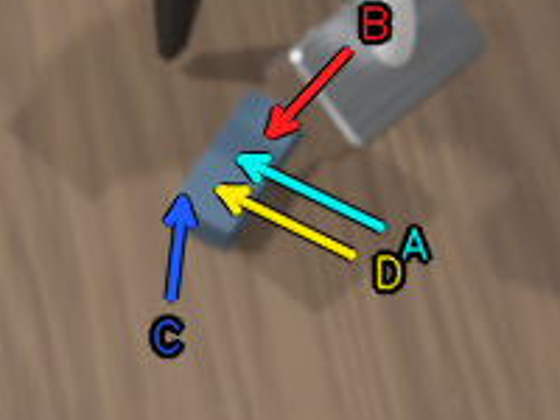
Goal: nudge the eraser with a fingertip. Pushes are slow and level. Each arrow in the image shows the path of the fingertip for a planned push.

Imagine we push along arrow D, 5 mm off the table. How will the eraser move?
It slides, and turns clockwise by about 25° (seen from above).
